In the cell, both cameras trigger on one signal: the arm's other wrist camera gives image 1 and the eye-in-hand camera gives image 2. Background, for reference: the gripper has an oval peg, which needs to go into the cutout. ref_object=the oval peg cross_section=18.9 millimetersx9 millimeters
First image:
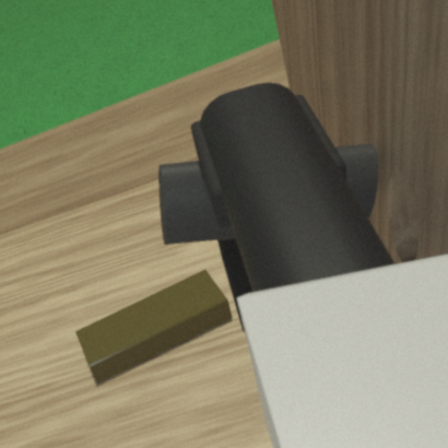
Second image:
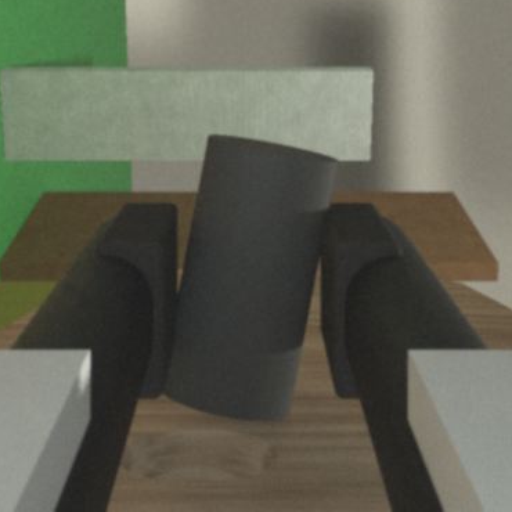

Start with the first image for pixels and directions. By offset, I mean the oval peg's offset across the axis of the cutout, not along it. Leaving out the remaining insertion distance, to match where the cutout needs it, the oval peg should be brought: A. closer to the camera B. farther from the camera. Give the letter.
A
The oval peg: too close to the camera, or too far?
Too far
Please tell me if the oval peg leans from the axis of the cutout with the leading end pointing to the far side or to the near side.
far side
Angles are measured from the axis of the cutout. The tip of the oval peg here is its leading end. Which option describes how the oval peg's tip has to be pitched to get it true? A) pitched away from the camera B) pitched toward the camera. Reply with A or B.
B
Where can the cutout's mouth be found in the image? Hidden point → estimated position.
(402, 220)
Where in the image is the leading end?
(363, 187)
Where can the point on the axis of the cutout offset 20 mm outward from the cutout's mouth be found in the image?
(285, 245)
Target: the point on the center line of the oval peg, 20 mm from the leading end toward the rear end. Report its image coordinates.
(251, 197)
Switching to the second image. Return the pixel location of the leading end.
(225, 399)
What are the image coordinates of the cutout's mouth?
(196, 454)
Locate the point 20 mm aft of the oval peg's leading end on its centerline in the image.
(251, 261)
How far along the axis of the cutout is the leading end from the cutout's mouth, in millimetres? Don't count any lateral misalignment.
3.9 mm
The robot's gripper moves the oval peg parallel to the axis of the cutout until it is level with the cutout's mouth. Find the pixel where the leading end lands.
(225, 426)
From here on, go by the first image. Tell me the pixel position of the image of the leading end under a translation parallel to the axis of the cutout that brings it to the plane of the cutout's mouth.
(386, 182)
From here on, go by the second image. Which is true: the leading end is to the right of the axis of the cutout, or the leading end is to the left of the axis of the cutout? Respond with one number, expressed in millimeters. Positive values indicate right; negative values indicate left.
3.9
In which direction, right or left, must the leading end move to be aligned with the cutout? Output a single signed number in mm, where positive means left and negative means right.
3.9
